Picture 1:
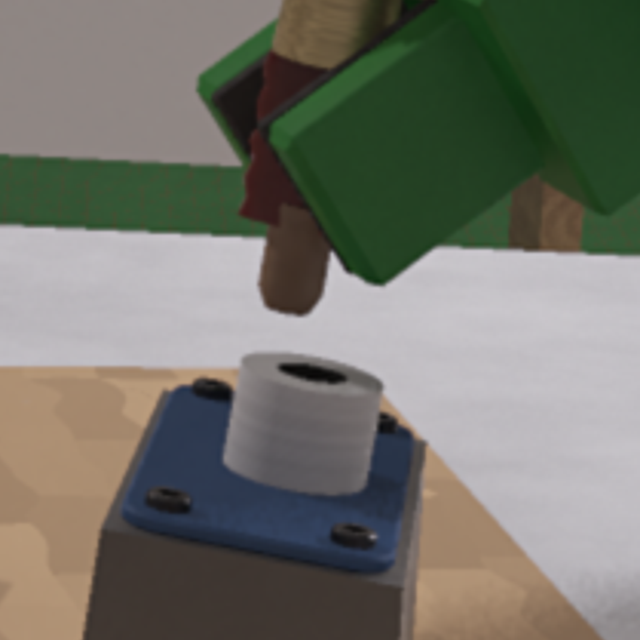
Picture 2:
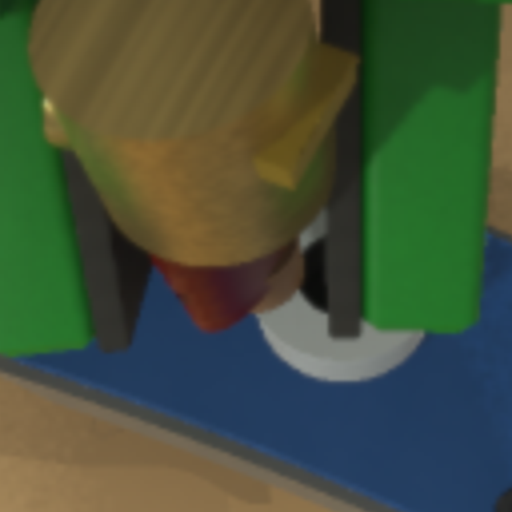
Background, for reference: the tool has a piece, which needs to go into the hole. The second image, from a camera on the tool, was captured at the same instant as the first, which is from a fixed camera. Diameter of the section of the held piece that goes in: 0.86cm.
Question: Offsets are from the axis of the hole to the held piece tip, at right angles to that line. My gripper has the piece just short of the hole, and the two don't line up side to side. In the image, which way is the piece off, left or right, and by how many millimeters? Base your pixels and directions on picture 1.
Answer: Left, 4.6 mm

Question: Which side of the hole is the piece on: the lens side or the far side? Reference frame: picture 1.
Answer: the far side

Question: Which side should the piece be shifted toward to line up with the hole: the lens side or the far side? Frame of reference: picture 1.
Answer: the lens side
